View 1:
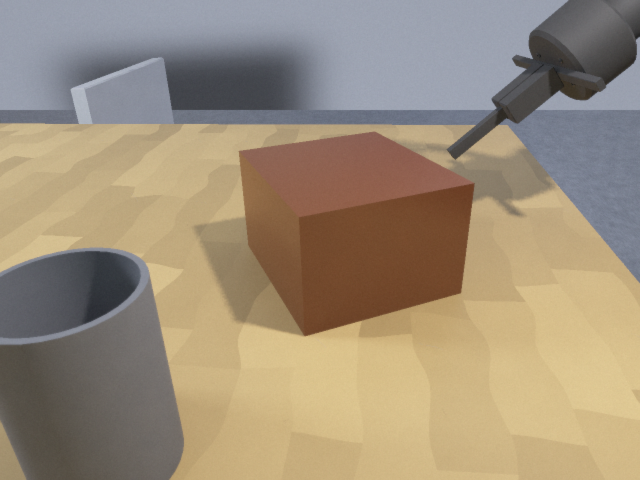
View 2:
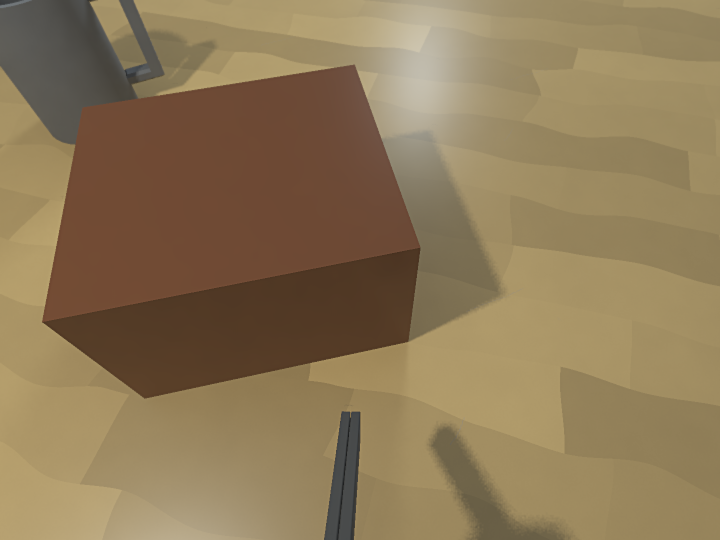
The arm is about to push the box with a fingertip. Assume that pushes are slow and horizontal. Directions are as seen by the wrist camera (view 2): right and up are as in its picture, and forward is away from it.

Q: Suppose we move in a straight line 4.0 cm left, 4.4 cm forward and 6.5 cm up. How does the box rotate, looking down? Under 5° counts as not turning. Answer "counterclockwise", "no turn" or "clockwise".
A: no turn
